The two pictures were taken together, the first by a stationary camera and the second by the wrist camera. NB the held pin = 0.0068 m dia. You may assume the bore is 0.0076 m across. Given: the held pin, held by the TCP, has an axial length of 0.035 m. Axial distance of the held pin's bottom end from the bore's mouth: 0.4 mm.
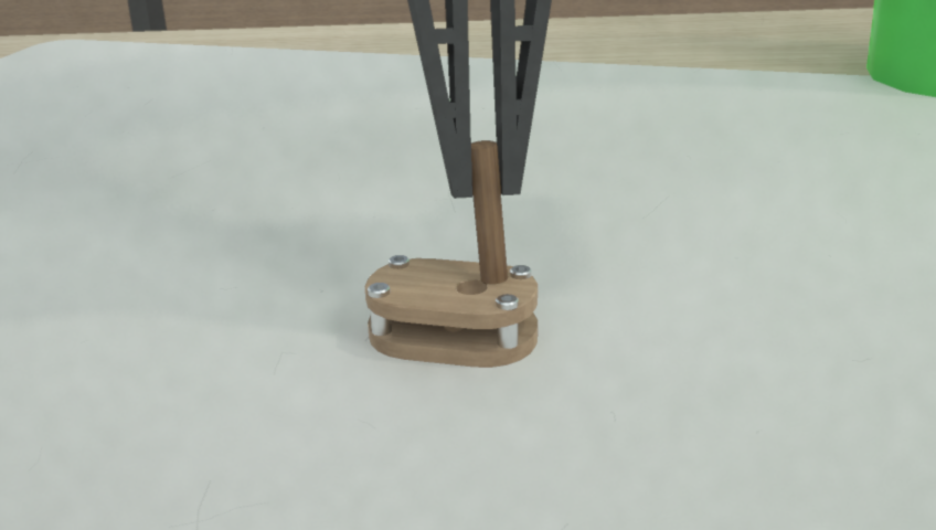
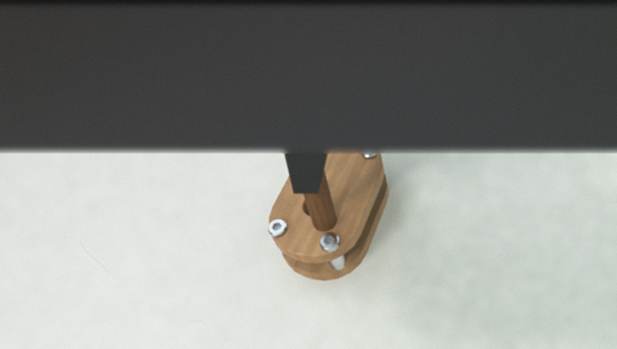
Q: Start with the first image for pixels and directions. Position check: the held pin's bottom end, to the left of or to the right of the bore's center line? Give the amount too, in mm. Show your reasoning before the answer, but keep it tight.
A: Bottom at [494, 278], bore at [471, 287]
Gap along the axis ≈ 0.4 mm
Pushed straight in, it lands at [494, 279]
Its miss has a component of 23.1 px right
Scale that way ≈ 4.07 px/mm
Offset = 23.1 / 4.07 = 5.7 mm
Answer: 5.7 mm right
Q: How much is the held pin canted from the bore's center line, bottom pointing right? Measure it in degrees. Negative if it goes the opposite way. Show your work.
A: Bottom at [494, 278]
30 mm back along its center line: [483, 162]
If it were straight, that would be at [491, 164]
The difference has a component of 7.8 px left
At about 4.25 px/mm, that's 7.8 / 4.25 = 1.8 mm
Its rear end leans asin(1.8 / 30) = 3° that way, so its bottom points right
Answer: +3
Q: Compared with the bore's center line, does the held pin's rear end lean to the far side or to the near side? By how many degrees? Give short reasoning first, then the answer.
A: Bottom at [494, 278]
30 mm back along its center line: [483, 162]
If it were straight, that would be at [491, 164]
The difference has a component of 1.9 px to the far side
At about 1.5 px/mm, that's 1.9 / 1.5 = 1.3 mm
Its rear end leans asin(1.3 / 30) = 2° that way, so its bottom points to the near side
Answer: 2° to the far side
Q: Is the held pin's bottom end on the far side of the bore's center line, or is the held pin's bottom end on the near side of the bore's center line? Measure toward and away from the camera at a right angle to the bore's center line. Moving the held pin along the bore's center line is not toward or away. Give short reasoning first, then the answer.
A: The first image: bottom at [494, 278], bore at [471, 287]
The second image: bottom at [324, 221], bore at [315, 204]
Let g be the gap along the axis, d the offset away from the first image's camera, and s the offset to the right in the first image
s ≈ 5.7 mm
In the first image it looks 2.0 mm out along the axis: 0.89 g + 0.46 d - 0.01 s = 2.0
In the second image it looks 0.6 mm across the axis (right is positive): 0.89 d - 0.46 s = 0.6
Solving: g = 0.4 mm, d = 3.6 mm
Answer: far side
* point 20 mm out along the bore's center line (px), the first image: [469, 211]
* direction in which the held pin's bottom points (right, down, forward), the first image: [0.09, 0.91, 0.40]
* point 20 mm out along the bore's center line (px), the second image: [297, 161]
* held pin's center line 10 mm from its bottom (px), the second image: [318, 198]
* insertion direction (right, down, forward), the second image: [0.25, 0.60, 0.76]
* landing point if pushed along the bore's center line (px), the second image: [325, 221]
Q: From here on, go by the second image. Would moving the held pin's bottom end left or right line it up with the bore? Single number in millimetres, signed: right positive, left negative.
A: -0.6
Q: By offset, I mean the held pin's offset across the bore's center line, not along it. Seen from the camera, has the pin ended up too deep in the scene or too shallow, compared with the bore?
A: Too shallow
